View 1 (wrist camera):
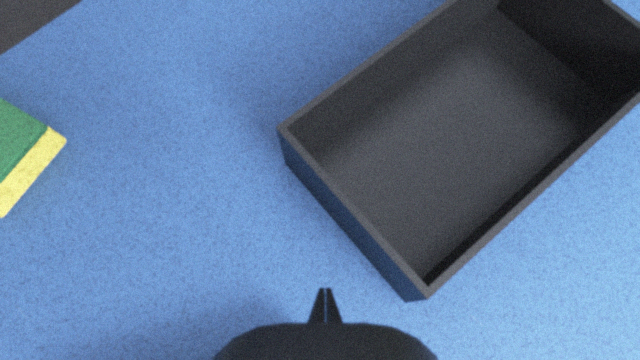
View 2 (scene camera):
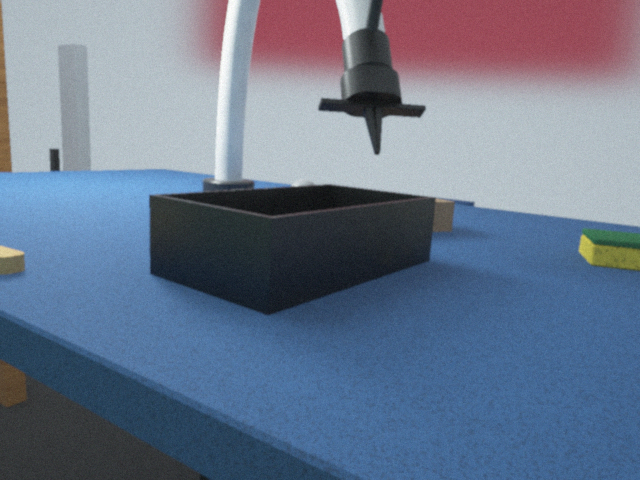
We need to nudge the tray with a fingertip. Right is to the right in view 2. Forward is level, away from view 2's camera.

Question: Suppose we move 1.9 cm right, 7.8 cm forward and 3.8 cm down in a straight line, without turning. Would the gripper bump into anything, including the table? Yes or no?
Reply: No
